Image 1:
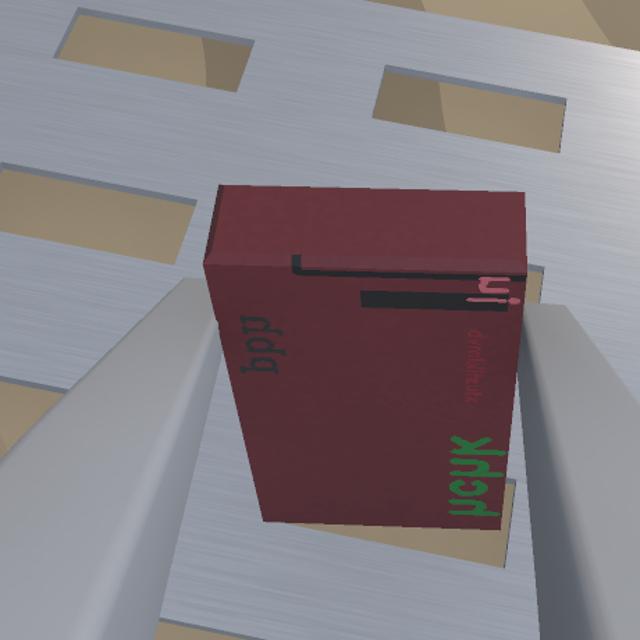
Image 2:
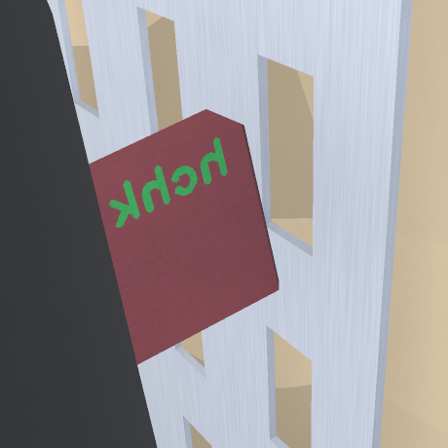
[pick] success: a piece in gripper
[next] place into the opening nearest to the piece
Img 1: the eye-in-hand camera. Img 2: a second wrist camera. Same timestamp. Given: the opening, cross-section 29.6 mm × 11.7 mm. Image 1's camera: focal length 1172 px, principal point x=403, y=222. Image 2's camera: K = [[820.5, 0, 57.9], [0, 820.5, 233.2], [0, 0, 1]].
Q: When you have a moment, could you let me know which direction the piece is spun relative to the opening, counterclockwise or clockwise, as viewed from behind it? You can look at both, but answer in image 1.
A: Counterclockwise

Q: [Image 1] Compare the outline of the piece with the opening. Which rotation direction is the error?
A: Counterclockwise

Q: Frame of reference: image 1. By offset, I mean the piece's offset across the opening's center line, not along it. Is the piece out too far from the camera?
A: No

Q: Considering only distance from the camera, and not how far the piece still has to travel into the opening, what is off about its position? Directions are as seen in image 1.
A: It is too close to the camera

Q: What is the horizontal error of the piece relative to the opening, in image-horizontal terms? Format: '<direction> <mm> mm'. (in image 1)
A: left 1.3 mm

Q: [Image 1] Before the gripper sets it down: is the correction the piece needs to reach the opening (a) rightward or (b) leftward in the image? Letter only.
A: a

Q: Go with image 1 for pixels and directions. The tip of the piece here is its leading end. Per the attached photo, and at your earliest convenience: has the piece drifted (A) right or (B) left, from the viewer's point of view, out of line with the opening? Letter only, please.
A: B

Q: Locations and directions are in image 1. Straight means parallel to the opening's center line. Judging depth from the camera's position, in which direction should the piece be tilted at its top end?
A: Toward the camera's position

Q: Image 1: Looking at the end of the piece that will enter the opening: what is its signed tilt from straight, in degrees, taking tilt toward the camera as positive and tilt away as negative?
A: 4°

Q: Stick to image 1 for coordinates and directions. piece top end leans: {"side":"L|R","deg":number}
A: {"side":"L","deg":6}

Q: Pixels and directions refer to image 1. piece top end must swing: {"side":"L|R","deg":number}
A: {"side":"R","deg":6}
